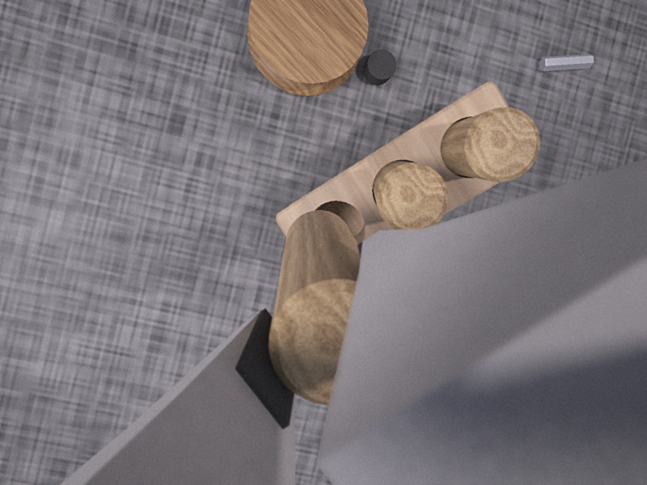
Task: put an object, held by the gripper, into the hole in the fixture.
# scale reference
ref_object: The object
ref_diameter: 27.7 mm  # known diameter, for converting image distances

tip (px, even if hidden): (318, 242)
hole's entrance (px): (336, 229)
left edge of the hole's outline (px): (307, 229)
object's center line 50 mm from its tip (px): (324, 273)
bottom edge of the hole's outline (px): (336, 257)
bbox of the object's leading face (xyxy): [290, 214, 346, 269]
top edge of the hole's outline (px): (336, 200)
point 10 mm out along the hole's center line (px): (335, 232)
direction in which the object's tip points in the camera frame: [-0.04, -0.20, 0.98]

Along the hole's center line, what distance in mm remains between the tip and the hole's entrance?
Unclear from nearly end-on: probably 37 to 62 mm. A look from the side would settle it.
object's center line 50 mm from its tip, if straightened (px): (303, 269)
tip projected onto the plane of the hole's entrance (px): (327, 226)

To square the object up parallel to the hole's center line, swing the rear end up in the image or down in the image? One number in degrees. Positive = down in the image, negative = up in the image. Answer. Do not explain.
-1

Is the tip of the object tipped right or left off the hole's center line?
left

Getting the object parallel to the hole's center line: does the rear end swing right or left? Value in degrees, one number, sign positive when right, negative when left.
-8

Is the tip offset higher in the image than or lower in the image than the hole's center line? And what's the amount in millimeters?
higher, 1.4 mm

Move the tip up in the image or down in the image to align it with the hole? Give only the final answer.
down
